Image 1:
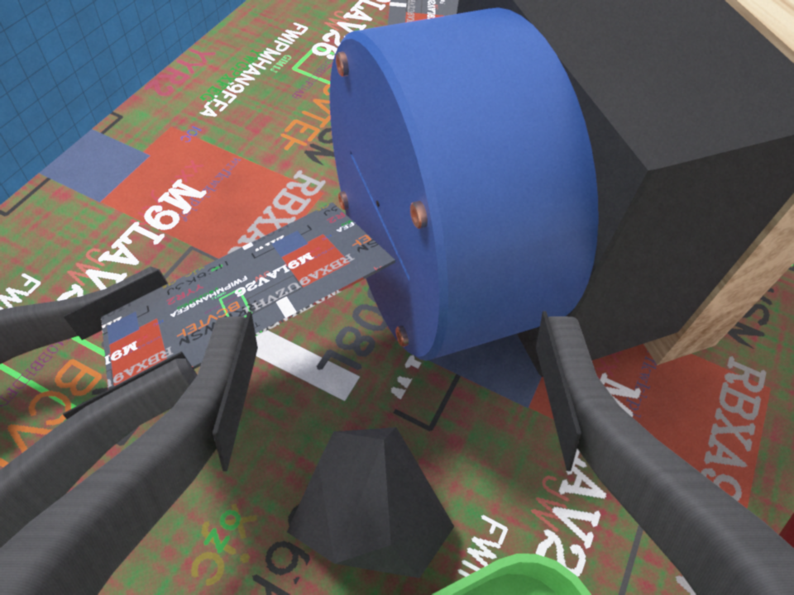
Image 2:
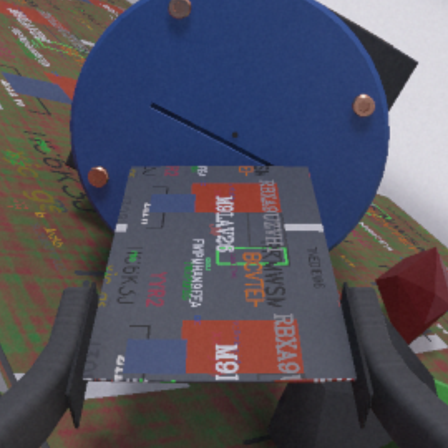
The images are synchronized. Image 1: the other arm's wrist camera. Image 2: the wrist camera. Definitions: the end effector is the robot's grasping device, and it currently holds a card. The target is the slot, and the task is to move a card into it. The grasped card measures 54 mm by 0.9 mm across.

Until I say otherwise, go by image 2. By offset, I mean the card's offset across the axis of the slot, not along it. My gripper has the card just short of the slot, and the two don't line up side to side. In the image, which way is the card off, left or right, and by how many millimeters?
Left, 1.2 mm
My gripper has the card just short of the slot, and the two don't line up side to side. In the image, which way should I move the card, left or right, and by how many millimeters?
Right, 1.2 mm
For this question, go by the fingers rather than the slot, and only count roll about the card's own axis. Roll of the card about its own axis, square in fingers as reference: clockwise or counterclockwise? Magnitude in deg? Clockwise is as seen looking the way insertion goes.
0 degrees
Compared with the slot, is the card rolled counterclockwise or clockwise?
Counterclockwise
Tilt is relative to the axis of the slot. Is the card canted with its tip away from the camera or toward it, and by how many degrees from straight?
Tip toward the camera, 11°
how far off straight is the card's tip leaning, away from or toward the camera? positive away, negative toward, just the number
-11°
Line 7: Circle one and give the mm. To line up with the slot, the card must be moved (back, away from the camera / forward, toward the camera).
Forward, toward the camera, 6.1 mm
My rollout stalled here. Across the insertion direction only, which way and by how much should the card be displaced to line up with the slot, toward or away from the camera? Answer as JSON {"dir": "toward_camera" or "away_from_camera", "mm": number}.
{"dir": "toward_camera", "mm": 6.1}
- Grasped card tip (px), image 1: [361, 228]
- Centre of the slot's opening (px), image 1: [377, 211]
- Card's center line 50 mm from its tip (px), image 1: [217, 302]
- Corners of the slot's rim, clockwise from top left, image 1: [351, 153], [408, 275], [407, 277], [351, 156]
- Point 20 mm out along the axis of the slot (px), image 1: [316, 226]
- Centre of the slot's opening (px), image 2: [229, 144]
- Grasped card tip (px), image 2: [219, 166]
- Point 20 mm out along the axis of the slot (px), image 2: [224, 162]
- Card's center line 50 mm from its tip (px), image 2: [219, 268]
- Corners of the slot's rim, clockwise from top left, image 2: [154, 104], [304, 182], [302, 186], [152, 108]
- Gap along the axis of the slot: 0.55 cm
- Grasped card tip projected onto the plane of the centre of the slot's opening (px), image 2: [220, 162]
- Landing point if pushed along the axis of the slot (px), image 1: [377, 224]
